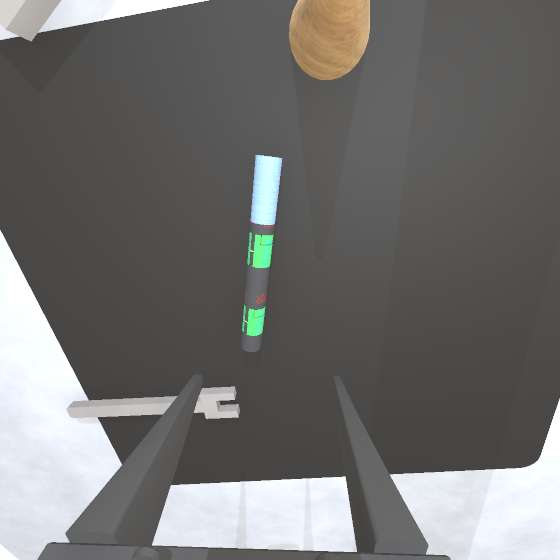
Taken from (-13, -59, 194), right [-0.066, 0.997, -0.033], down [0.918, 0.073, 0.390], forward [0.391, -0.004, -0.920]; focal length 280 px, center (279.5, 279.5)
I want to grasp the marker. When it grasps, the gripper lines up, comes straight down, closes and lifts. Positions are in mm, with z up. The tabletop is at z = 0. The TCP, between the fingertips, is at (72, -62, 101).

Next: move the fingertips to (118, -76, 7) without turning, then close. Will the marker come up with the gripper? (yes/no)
yes

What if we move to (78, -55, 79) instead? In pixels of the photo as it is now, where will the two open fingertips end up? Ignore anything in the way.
(228, 358) and (337, 359)

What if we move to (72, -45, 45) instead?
(255, 314) and (346, 314)

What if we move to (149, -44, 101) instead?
(242, 492) and (346, 495)

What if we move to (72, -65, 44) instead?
(224, 311) and (313, 311)

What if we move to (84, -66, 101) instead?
(194, 397) and (318, 399)

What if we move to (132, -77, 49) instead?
(205, 391) and (286, 392)

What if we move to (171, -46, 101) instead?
(238, 517) and (336, 520)

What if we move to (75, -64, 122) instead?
(181, 423) and (333, 426)
